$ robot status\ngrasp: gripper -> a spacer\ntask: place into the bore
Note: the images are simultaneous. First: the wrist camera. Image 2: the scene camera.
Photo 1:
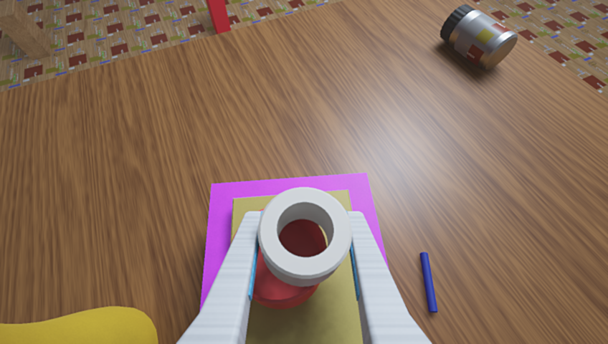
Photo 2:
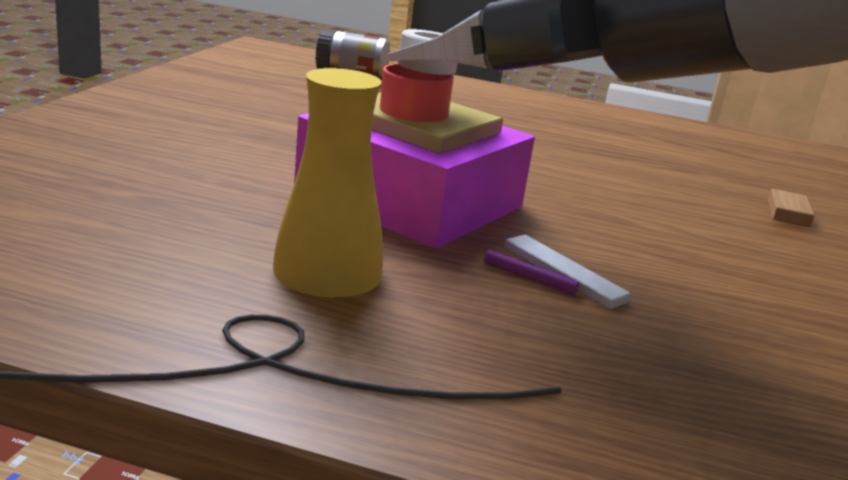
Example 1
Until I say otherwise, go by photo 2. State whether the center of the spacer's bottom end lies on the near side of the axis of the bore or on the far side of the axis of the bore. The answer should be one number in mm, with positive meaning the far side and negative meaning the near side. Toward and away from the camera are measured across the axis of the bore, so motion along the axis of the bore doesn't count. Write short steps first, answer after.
Photo 2: bottom at (426, 67), bore at (418, 71)
Photo 1: bottom at (302, 242), bore at (278, 250)
Let g be the gap along the axis, d the offset away from photo 2's camera, and s the offset to the right in photo 2
s ≈ 4.2 mm
In photo 2 it looks 3.3 mm out along the axis: 0.97 g + 0.23 d = 3.3
In photo 1 it looks 10.5 mm across the axis (right is positive): 0.94 d + 0.35 s = 10.5
Solving: g = 1.1 mm, d = 9.6 mm
Answer: 9.6

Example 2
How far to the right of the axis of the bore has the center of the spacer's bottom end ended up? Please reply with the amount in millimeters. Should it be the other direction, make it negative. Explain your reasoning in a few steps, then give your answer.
Bottom at (426, 67), bore at (418, 71)
Gap along the axis ≈ 1.2 mm
Pushed straight in, it lands at (426, 69)
Its miss has a component of 7.2 px right
Scale that way ≈ 1.74 px/mm
Offset = 7.2 / 1.74 = 4.1 mm
Answer: 4.1

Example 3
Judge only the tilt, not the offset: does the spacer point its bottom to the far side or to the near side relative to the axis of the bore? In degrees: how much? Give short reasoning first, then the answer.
If it were straight, the spacer would be seen about 77° from end-on
It's seen about 80° from end-on
Its upper end leans 80 - 77 = 3° to the far side, so its bottom points to the near side
Answer: 3° to the near side

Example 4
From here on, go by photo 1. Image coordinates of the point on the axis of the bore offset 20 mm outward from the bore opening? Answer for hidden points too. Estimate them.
(274, 235)

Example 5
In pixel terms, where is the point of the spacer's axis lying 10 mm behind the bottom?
(304, 235)

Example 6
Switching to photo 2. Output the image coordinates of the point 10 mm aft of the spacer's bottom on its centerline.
(429, 49)

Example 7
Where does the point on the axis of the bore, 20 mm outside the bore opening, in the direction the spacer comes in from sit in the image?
(422, 36)

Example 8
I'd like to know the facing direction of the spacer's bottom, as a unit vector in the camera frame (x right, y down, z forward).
[-0.16, 0.91, 0.37]

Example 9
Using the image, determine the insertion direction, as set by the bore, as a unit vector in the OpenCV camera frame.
[-0.12, 0.90, 0.41]

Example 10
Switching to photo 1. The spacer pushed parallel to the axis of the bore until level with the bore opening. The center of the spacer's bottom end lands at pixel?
(302, 243)

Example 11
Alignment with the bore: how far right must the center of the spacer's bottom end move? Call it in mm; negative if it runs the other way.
-10.4

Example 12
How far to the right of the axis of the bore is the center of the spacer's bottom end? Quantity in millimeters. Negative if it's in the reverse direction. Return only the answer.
10.4

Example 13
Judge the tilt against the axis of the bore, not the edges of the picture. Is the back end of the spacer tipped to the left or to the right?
right
